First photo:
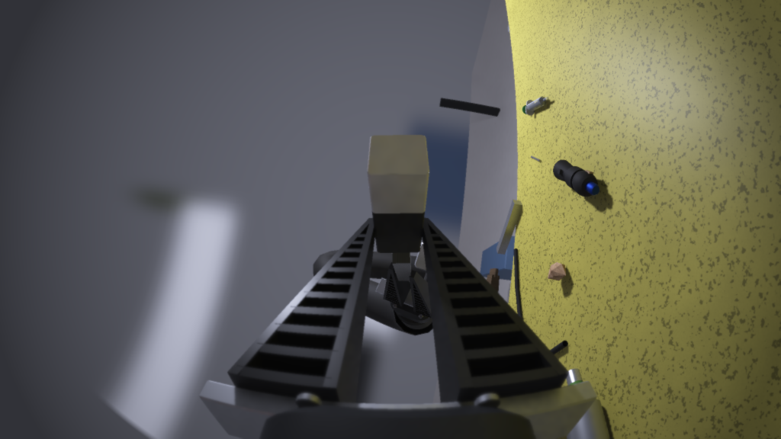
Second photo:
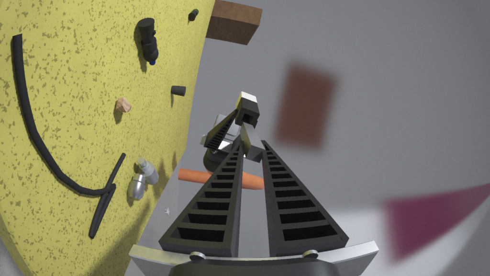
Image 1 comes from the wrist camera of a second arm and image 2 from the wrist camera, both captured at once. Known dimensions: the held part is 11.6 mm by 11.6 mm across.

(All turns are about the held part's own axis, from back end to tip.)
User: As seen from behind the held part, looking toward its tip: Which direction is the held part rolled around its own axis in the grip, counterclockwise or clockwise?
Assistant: Clockwise
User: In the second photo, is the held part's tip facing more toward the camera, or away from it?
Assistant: Away
